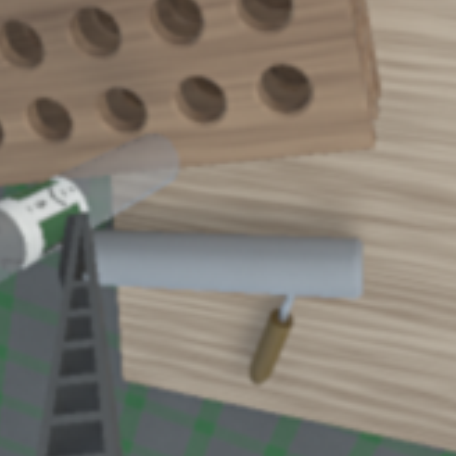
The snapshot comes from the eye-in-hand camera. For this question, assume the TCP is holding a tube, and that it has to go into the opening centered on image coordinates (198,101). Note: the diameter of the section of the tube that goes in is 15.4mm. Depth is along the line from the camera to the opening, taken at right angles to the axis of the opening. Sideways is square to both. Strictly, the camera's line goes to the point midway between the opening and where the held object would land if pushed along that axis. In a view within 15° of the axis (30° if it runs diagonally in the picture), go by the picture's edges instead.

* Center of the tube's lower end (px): x=159, y=157
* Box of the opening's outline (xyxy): [173, 78, 224, 125]
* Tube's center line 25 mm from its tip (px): x=100, y=188
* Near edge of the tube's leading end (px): x=169, y=140
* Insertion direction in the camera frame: [0.21, -0.47, 0.86]
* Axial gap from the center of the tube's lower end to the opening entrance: 19.6 mm
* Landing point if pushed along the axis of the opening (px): x=179, y=125
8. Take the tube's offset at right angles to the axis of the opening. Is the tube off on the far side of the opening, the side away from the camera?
Yes
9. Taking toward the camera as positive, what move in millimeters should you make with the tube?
11.0 mm
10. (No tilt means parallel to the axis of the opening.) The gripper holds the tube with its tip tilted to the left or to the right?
The tip is tilted to the right.
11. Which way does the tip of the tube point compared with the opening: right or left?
Right
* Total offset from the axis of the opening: 11.1 mm
